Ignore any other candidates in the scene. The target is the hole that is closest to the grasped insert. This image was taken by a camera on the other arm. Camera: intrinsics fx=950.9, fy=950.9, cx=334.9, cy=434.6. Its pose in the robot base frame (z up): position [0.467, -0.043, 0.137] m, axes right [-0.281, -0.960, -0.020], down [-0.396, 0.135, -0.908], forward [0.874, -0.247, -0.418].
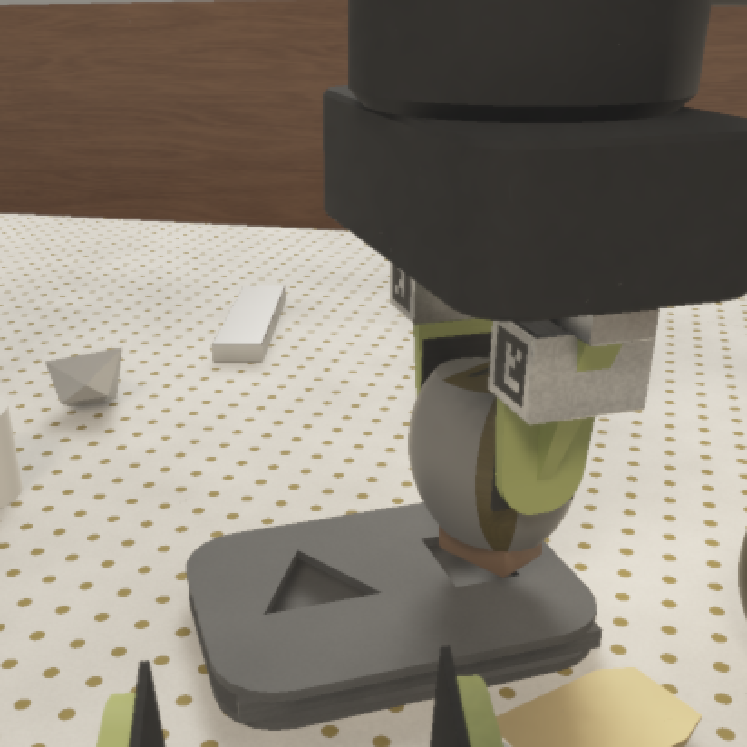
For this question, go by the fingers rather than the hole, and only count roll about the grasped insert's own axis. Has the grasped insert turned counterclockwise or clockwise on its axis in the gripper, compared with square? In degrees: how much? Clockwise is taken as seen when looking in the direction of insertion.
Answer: 25 degrees counterclockwise

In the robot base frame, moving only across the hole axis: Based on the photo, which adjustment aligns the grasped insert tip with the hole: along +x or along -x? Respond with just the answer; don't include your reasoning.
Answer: +x

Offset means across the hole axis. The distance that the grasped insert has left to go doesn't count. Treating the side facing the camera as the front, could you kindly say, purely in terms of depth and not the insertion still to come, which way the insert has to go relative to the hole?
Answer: Toward the back

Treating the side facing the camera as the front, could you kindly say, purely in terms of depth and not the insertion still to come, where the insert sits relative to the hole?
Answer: In front of it

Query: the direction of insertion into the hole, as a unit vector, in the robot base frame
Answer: [0.00, 0.00, -1.00]

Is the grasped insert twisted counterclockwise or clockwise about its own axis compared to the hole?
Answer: Counterclockwise

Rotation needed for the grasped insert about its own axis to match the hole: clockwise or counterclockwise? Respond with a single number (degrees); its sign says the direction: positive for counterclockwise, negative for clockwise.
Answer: -25

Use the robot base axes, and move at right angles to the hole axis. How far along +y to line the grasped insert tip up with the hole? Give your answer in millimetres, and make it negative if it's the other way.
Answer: 1.3

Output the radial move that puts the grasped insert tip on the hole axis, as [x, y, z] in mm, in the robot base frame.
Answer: [8.8, 1.3, 0.0]

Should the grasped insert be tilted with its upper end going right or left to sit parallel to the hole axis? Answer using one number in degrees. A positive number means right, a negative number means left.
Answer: 2

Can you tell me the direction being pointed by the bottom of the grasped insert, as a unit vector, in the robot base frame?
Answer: [-0.03, -0.03, -1.00]

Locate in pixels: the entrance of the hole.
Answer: [468, 556]

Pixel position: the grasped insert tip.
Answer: [489, 552]

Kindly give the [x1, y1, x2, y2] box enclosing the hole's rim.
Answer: [421, 529, 520, 587]

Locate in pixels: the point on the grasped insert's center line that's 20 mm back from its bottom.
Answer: [490, 477]

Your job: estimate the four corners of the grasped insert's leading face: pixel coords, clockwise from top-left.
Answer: [441, 548], [477, 529], [539, 556], [503, 578]

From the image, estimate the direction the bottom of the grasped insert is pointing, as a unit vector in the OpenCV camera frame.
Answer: [0.05, 0.92, 0.40]

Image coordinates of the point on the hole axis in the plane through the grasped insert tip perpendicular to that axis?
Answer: [469, 535]

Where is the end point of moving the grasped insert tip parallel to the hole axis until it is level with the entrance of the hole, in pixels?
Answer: [488, 574]
